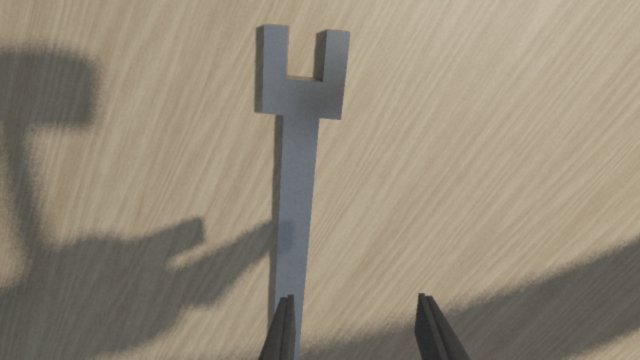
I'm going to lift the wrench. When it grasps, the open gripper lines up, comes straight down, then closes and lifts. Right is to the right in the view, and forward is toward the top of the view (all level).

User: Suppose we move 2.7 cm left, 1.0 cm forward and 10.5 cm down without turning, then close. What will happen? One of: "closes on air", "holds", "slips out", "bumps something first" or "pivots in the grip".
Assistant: holds

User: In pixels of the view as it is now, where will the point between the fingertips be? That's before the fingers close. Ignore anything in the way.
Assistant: (295, 169)
